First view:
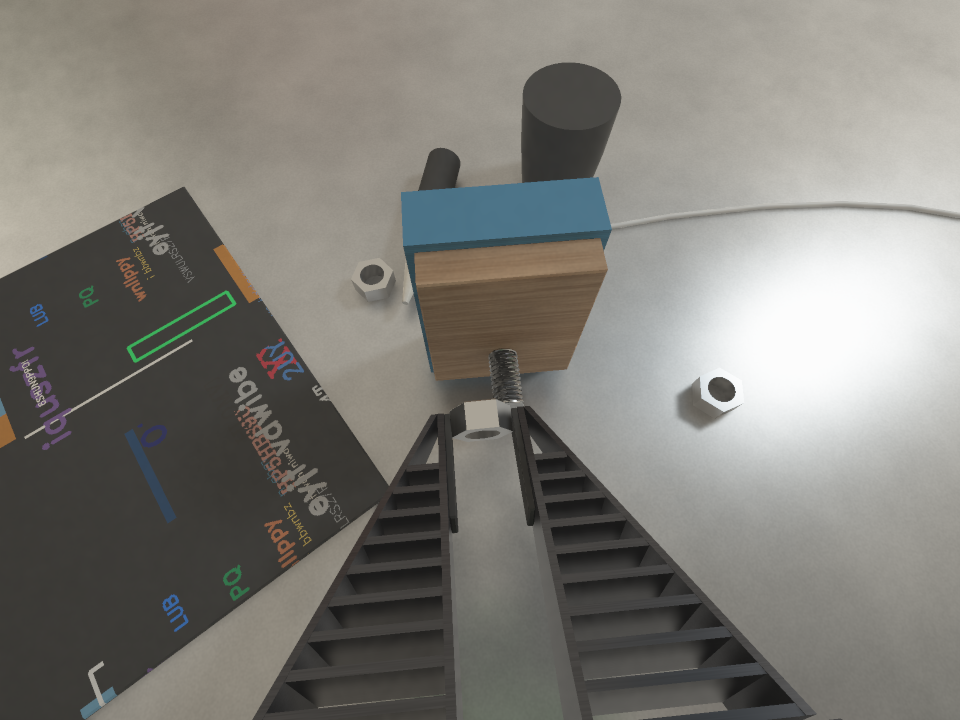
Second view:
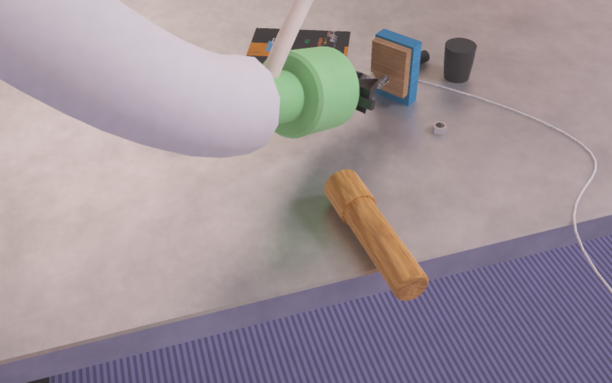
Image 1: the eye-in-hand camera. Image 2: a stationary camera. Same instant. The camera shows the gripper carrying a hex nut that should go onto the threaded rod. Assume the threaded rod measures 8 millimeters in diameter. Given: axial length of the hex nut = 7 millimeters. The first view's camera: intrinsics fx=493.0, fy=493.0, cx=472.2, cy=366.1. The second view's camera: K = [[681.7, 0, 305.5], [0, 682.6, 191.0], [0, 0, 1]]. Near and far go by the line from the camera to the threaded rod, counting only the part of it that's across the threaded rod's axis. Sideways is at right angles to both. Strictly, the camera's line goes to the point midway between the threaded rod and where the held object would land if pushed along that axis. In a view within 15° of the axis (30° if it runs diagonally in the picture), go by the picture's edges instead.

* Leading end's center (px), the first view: (479, 407)
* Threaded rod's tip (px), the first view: (509, 407)
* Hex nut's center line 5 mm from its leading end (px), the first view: (481, 427)
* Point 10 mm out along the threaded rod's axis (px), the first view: (513, 444)
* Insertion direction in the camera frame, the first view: [-0.09, -0.91, 0.41]
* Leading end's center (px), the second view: (370, 76)
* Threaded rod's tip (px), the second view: (377, 85)
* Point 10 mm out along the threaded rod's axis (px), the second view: (371, 89)
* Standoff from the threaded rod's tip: 2.0 mm
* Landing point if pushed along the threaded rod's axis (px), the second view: (371, 75)
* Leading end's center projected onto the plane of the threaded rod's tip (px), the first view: (478, 399)
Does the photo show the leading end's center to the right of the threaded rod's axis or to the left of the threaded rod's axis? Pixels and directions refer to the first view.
Left
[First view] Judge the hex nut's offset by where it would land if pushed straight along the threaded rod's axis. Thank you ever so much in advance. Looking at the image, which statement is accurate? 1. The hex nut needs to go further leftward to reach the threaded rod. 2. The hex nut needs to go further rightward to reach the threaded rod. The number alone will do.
2
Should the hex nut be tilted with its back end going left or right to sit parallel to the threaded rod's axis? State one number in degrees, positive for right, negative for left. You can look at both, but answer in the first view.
-1
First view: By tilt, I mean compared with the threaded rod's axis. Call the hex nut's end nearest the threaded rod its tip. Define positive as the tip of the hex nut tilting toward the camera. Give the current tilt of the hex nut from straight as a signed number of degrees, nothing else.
3
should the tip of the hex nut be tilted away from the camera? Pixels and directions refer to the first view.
yes
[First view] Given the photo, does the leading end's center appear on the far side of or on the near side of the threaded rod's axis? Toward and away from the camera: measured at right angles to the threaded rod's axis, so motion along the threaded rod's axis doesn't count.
Near side
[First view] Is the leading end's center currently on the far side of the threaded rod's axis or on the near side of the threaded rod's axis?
Near side
